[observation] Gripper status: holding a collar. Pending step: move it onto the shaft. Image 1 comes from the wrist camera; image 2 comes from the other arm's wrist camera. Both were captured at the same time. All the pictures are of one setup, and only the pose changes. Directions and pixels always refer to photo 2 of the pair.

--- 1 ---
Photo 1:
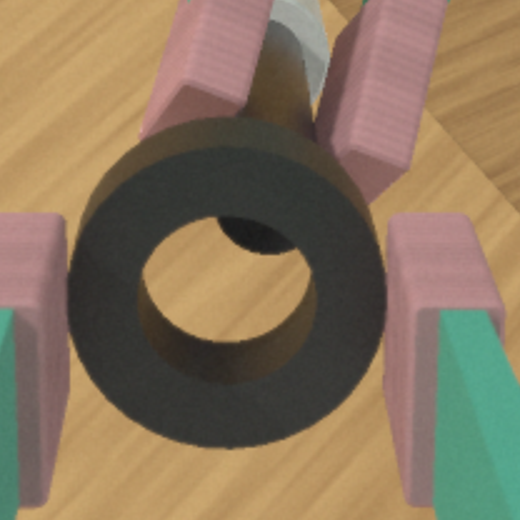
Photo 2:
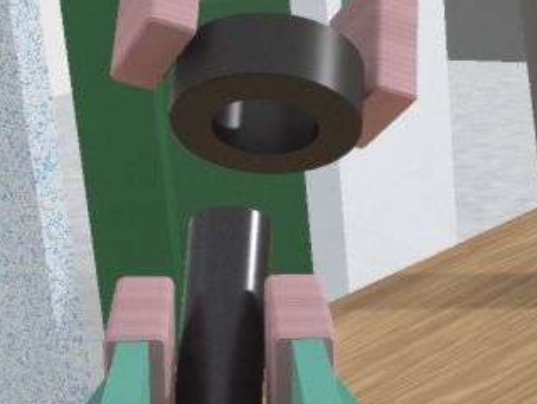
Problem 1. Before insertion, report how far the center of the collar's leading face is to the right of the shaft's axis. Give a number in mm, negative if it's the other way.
3.9

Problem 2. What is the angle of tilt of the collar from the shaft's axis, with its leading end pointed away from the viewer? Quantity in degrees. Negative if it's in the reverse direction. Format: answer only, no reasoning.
0

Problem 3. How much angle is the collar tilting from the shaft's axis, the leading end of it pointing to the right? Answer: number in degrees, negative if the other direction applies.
0

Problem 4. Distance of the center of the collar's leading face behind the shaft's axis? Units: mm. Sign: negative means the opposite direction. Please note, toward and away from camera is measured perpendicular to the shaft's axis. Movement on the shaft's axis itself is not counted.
2.2

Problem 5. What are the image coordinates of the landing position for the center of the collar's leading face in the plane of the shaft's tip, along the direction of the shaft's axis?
(258, 233)

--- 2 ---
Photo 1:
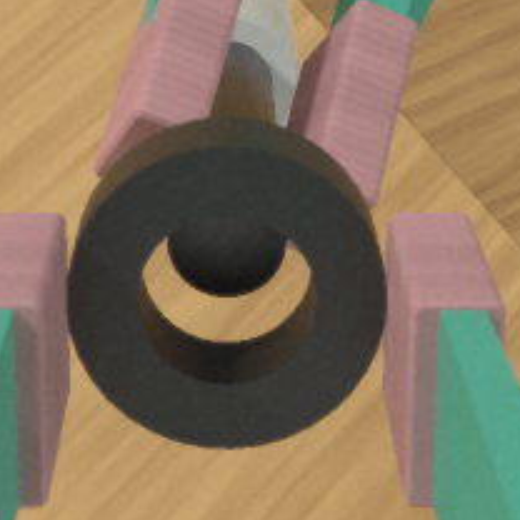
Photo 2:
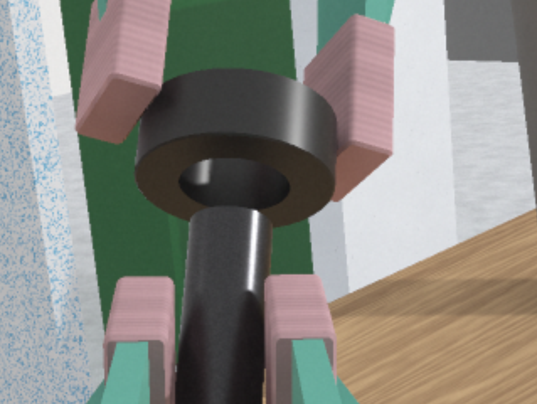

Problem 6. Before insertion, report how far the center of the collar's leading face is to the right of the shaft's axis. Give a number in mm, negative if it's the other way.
0.0

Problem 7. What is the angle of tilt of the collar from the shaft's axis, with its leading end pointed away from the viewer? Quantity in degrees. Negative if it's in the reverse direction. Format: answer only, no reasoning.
0

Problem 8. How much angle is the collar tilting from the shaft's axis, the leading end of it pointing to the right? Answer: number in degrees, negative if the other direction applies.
0

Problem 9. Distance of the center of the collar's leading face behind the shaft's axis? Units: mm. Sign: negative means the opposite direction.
0.0

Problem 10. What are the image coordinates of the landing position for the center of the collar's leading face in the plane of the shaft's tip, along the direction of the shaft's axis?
(231, 225)

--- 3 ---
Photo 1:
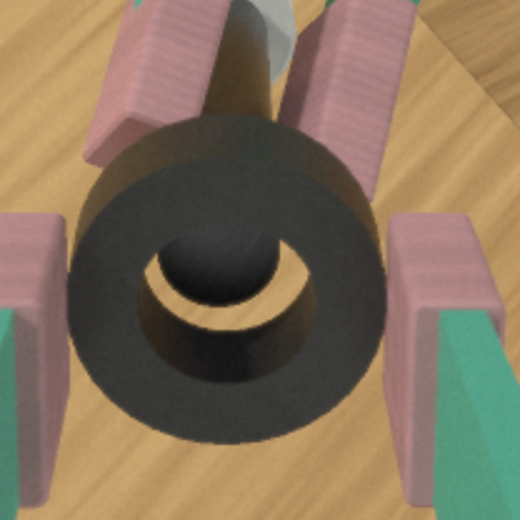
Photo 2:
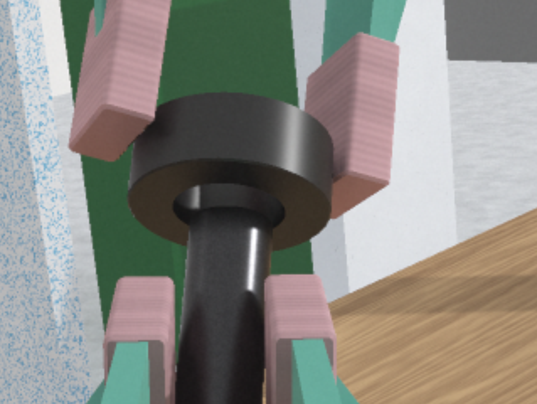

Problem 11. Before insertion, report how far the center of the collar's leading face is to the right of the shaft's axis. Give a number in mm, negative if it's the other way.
-0.5

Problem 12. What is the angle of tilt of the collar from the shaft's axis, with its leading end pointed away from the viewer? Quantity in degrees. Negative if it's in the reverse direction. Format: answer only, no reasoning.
0

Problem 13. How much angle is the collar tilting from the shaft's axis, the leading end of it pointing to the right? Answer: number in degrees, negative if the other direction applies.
0

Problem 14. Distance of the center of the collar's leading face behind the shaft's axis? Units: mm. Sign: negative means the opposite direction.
-0.9

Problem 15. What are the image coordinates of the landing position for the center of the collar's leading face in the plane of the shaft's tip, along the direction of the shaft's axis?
(228, 222)

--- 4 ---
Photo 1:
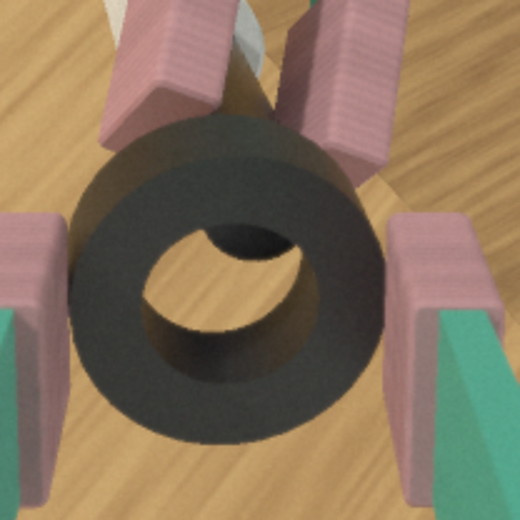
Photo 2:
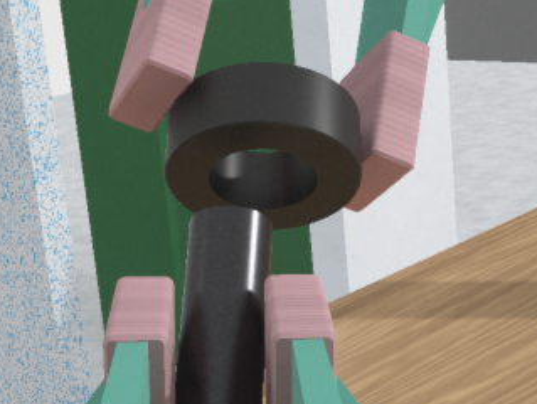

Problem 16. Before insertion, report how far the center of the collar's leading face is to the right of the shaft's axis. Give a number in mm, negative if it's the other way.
4.1

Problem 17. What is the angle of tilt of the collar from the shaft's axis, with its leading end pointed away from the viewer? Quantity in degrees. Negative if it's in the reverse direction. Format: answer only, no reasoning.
-5

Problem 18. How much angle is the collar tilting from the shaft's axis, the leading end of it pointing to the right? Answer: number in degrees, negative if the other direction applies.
2

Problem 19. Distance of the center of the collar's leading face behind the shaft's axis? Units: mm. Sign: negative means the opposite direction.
3.4

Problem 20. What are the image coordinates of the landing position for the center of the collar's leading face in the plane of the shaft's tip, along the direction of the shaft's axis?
(259, 237)

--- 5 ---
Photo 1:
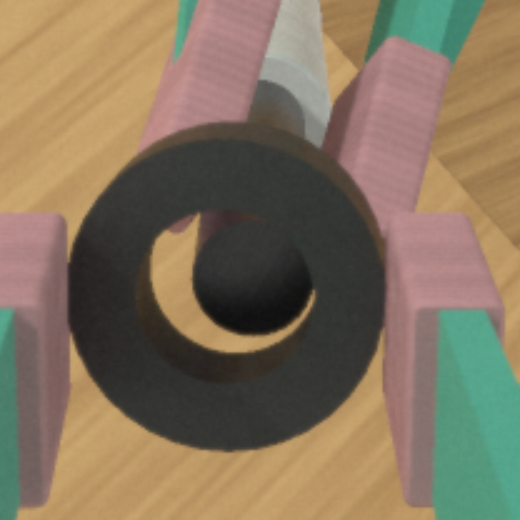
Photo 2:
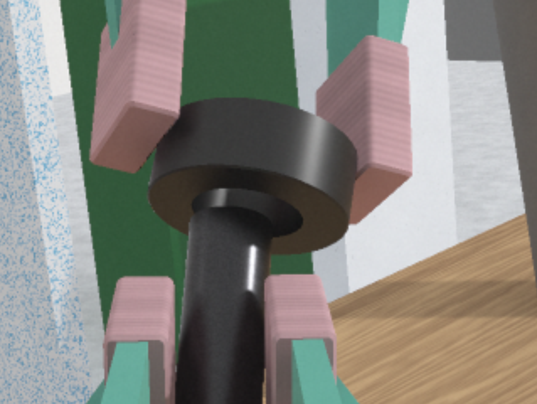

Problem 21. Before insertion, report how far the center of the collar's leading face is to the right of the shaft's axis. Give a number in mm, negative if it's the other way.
2.1

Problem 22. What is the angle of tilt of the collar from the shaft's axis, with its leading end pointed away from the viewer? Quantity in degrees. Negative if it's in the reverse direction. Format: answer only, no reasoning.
3

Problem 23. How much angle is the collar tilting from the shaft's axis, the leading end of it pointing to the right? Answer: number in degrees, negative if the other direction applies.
-5

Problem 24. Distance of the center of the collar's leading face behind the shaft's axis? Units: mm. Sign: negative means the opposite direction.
-0.6

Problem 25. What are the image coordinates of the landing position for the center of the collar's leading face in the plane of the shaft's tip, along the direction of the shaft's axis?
(246, 224)
